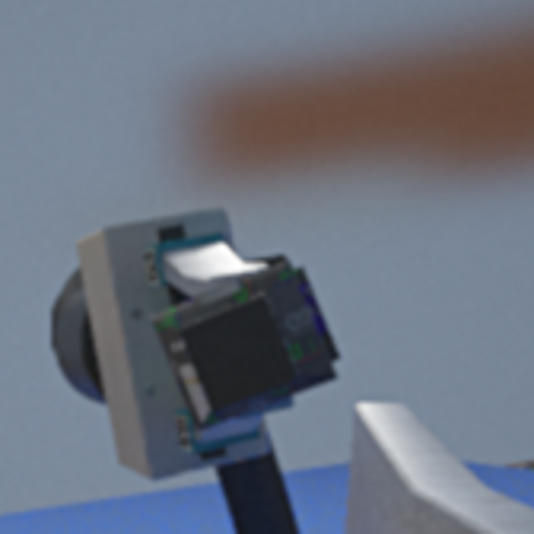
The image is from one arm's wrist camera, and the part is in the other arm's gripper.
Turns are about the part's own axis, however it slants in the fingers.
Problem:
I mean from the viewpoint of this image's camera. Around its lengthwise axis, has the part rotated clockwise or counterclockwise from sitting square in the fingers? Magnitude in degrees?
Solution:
Counterclockwise, 12 degrees
